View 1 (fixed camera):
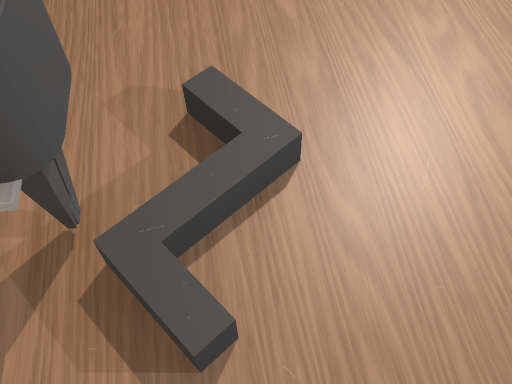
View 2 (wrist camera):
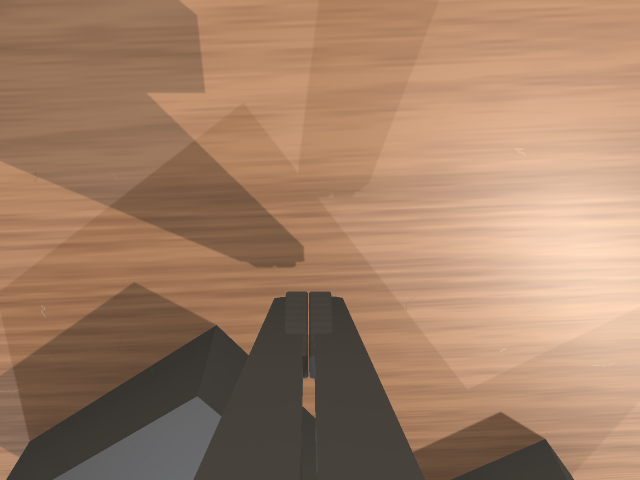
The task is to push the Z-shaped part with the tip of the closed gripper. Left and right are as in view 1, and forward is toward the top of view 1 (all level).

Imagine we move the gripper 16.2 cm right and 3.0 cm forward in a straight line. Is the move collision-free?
No
